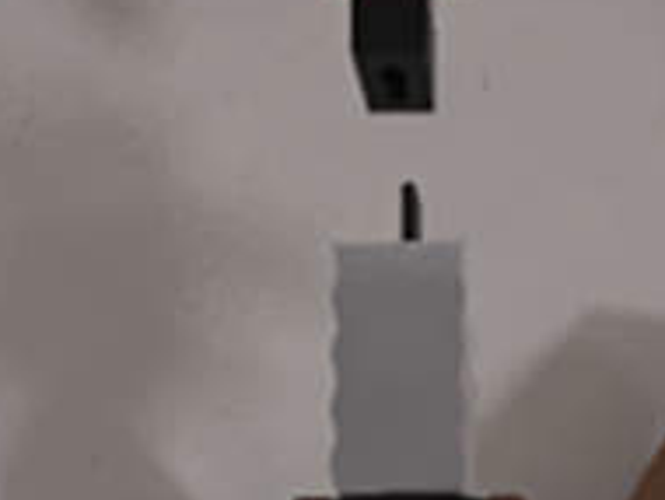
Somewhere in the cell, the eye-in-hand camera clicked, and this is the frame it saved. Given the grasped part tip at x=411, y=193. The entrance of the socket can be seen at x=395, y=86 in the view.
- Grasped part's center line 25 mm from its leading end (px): x=410, y=448
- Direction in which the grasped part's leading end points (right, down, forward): [-0.01, -0.99, 0.14]
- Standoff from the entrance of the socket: 10.9 mm
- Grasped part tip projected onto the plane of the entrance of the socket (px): x=412, y=88
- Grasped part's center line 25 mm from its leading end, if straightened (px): x=410, y=448

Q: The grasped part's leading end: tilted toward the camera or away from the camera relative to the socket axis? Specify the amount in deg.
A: 0°

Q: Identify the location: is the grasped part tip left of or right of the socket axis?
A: Right

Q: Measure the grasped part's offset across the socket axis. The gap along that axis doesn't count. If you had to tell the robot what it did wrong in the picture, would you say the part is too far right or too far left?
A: I'd say it's too far right.
